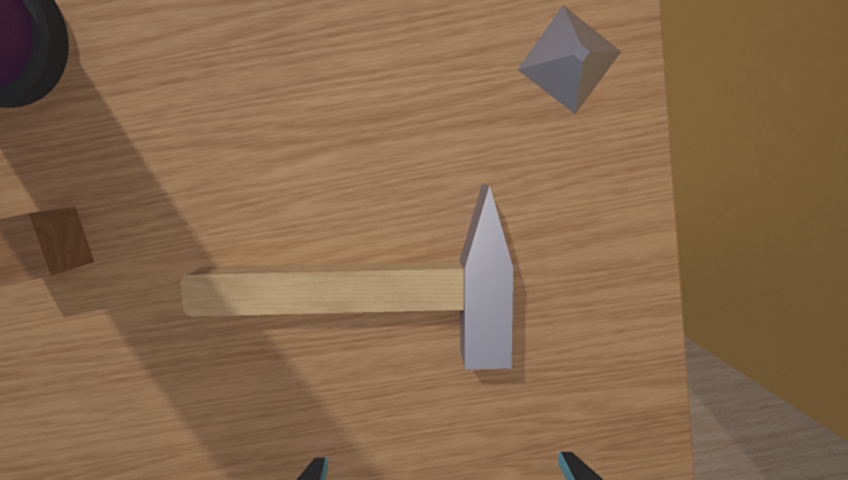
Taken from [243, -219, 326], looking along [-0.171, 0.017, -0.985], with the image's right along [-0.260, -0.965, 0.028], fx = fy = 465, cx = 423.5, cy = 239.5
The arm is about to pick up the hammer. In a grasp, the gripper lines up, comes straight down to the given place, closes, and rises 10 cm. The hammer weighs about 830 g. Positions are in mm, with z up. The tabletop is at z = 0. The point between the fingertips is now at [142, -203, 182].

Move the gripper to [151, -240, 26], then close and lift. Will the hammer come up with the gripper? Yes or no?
Yes

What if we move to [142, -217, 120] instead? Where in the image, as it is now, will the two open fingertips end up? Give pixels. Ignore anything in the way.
[379, 371] and [546, 367]

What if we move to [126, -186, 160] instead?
[309, 473] and [510, 468]

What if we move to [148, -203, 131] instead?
[344, 378] and [520, 374]

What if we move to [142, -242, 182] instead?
[439, 433] and [669, 428]

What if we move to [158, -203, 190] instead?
[308, 435] and [555, 429]

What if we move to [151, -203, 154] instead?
[333, 399] and [532, 394]
